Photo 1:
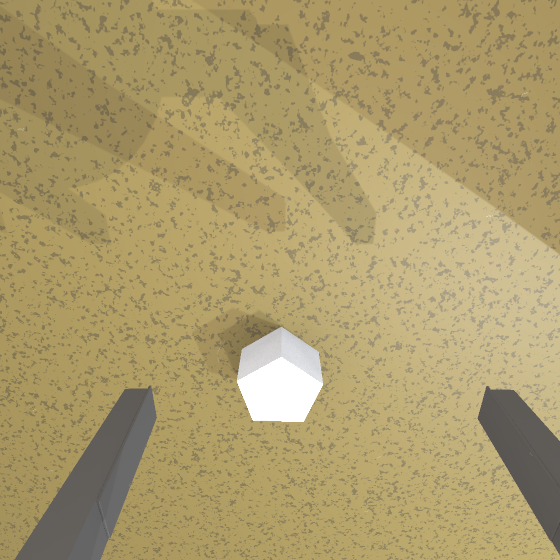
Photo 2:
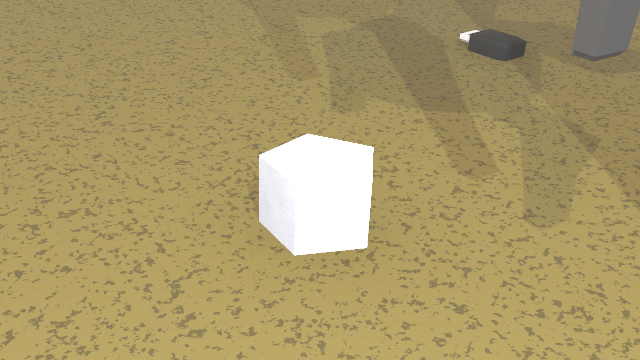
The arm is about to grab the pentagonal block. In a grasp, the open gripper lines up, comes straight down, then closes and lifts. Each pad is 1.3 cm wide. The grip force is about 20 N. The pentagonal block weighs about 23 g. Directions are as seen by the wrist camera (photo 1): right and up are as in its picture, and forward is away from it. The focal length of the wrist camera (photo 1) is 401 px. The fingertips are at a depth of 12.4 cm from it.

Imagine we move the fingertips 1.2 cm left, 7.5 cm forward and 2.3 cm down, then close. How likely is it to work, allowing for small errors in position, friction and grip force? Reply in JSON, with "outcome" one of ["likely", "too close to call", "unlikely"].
{"outcome": "likely"}

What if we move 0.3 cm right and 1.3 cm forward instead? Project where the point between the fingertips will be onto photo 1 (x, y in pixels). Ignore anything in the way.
(322, 390)

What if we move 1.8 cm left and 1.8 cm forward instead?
(262, 386)

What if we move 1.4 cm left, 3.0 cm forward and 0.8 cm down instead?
(274, 400)
